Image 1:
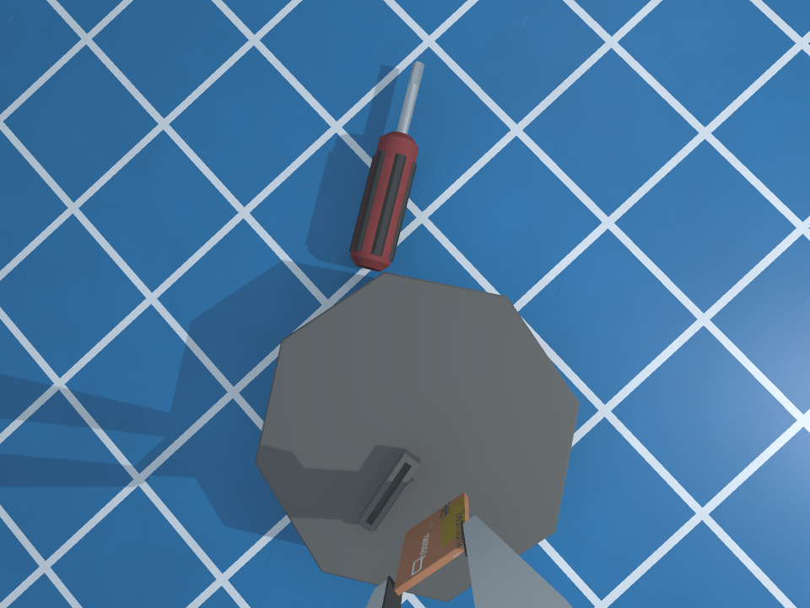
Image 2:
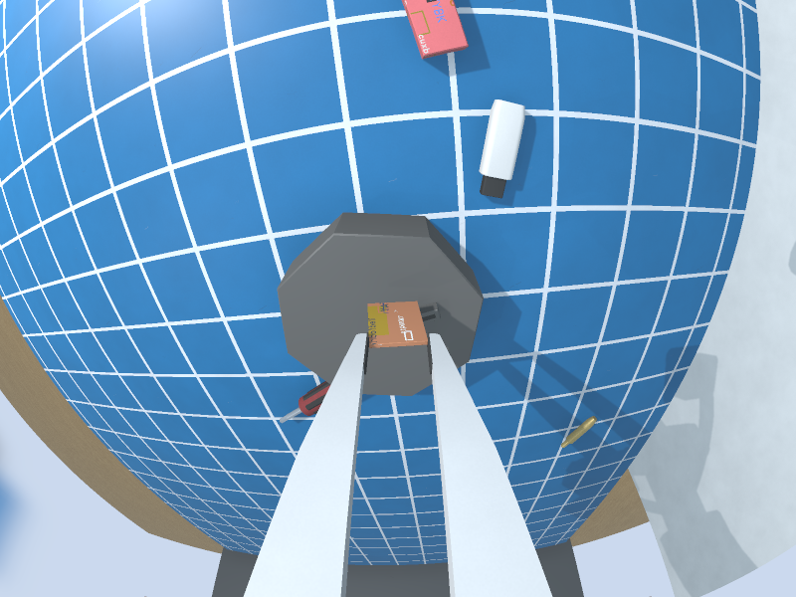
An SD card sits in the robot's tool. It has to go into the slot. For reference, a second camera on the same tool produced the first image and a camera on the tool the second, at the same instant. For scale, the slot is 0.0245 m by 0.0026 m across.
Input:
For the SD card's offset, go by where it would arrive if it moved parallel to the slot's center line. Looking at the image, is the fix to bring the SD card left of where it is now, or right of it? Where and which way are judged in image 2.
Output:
The fix is to bring it right.
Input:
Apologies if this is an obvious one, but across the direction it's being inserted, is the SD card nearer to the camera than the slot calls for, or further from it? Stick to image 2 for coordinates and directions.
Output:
nearer
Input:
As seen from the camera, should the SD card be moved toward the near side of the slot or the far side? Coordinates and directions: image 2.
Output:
far
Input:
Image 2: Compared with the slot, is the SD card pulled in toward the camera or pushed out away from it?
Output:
Pulled in
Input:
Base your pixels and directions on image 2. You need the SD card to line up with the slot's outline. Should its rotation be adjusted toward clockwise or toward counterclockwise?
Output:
It should be adjusted toward counterclockwise.
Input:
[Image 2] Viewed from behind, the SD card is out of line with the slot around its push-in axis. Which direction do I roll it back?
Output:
Counterclockwise
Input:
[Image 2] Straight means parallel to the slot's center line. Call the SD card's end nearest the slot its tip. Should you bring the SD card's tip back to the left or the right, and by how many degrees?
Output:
The right, 5.4°
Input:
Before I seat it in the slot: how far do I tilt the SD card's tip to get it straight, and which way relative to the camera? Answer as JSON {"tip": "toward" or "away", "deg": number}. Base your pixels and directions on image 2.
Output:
{"tip": "toward", "deg": 1.9}
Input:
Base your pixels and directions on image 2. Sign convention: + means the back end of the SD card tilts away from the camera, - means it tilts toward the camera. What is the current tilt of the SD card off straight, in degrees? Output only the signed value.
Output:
-1.9
